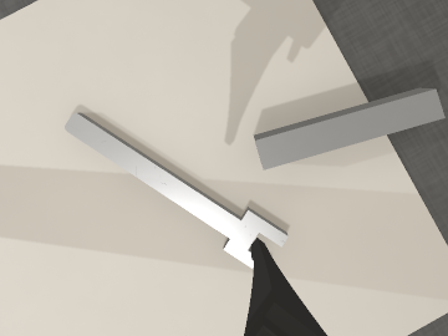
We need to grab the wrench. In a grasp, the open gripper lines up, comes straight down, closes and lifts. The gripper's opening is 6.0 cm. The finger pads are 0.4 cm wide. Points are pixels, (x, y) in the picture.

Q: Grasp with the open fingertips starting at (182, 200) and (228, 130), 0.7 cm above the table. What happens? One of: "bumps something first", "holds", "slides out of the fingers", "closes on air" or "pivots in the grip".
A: bumps something first
